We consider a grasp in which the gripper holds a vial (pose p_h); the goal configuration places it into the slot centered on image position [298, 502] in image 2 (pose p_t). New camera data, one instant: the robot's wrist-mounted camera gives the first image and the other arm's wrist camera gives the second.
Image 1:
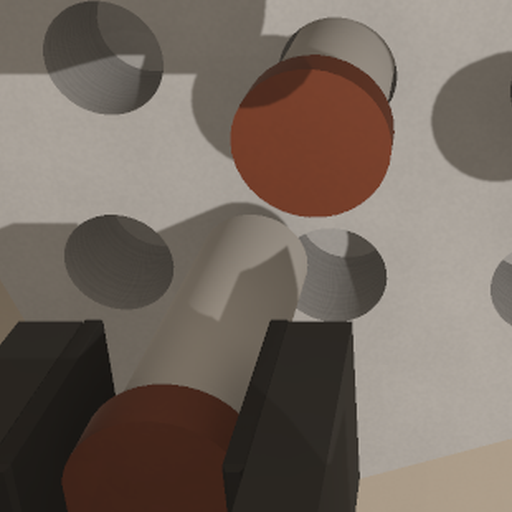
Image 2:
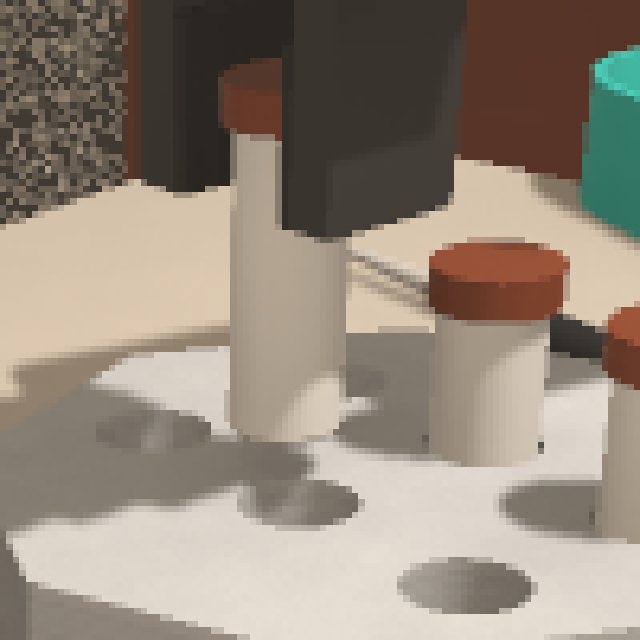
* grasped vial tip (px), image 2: (284, 426)
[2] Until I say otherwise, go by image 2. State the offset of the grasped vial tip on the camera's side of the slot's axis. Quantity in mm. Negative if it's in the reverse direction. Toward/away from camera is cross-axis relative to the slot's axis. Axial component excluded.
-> -12.3
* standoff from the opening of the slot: 6.1 mm
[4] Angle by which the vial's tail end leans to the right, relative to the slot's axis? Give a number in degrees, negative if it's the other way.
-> 0
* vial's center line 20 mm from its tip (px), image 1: (223, 336)
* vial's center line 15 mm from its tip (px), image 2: (287, 322)
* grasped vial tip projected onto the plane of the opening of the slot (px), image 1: (264, 238)
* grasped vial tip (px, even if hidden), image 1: (256, 258)
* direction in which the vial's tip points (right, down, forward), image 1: [0.01, -0.37, 0.93]
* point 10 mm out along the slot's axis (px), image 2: (301, 433)
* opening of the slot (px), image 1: (332, 276)
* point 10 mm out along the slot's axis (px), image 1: (324, 311)
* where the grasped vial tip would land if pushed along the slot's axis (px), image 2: (283, 468)
